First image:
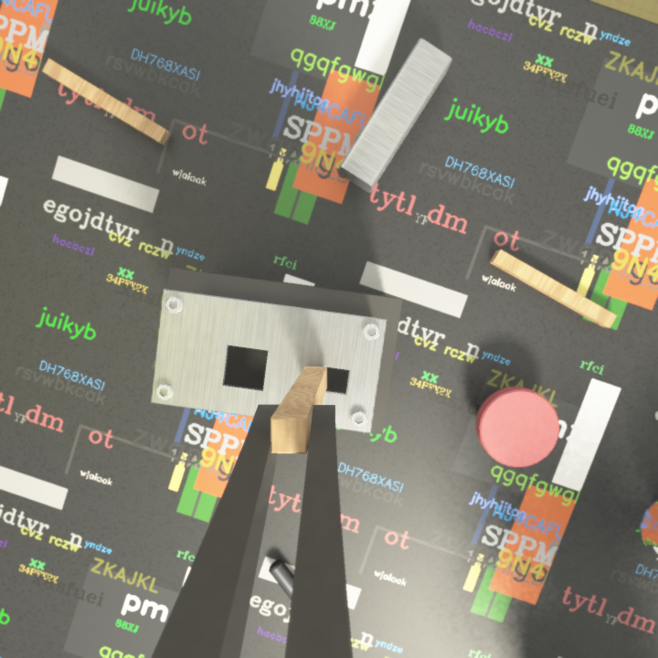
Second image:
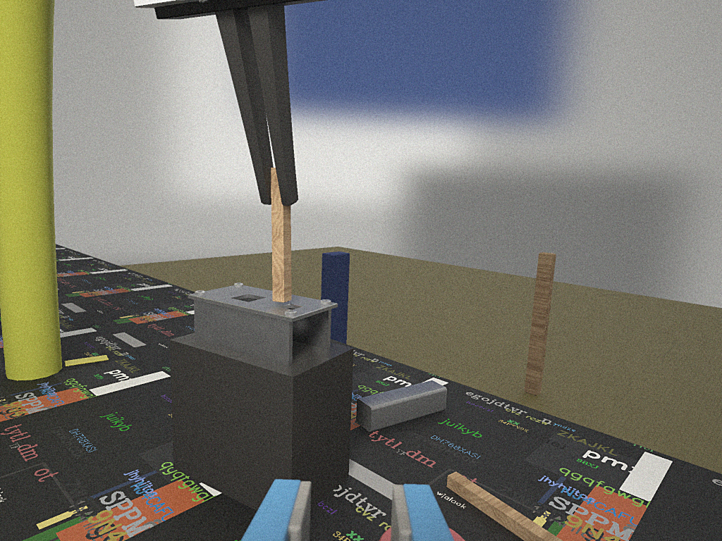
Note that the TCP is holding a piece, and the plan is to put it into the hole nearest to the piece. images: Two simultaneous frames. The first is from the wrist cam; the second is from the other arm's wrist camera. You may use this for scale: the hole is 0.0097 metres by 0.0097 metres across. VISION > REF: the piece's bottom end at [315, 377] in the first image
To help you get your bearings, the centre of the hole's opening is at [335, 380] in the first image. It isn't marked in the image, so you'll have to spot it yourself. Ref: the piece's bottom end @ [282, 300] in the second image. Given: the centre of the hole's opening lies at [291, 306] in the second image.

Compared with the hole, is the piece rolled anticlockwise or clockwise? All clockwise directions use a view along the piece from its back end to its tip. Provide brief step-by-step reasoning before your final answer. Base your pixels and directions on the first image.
Across its tip, its midline runs from [305, 377] to [326, 377]
Matched to the hole, that would run from [305, 375] to [326, 378]
So it's rolled about 8° anticlockwise
So: Anticlockwise

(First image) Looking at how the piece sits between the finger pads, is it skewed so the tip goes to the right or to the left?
Right

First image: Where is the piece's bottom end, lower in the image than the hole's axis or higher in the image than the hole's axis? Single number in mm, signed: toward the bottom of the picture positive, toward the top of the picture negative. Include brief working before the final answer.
Tip at [315, 377], hole at [335, 380]
Gap along the axis ≈ 2.4 mm
Pushed straight in, it lands at [316, 376]
Its miss has a component of 4.4 px toward the top of the picture
Scale that way ≈ 2.48 px/mm
Offset = 4.4 / 2.48 = 1.8 mm
So: -1.8

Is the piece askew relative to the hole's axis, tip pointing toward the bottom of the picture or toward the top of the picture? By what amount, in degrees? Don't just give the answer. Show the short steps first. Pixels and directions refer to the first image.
Tip at [315, 377]
50 mm back along its center line: [302, 405]
If it were straight, that would be at [307, 405]
The difference has a component of 0.4 px toward the top of the picture
At about 3.29 px/mm, that's 0.4 / 3.29 = 0.1 mm
Its back end leans asin(0.1 / 50) = 0° that way
So: 0°

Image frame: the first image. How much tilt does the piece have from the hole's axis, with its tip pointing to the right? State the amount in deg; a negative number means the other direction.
2

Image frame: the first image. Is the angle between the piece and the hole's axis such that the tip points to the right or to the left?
Right
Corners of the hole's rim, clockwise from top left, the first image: [325, 367], [349, 370], [346, 394], [321, 390]
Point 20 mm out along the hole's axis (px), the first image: [334, 390]
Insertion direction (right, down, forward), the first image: [0.03, -0.08, 1.00]
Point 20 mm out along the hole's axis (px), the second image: [291, 275]
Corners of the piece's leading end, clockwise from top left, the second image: [272, 301], [280, 298], [291, 300], [284, 302]
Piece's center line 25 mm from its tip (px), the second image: [281, 261]
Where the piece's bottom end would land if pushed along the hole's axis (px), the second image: [282, 304]

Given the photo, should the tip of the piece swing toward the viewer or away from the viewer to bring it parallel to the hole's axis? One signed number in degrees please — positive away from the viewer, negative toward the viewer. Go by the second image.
1

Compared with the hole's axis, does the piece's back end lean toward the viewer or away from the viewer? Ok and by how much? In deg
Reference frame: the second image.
1° away
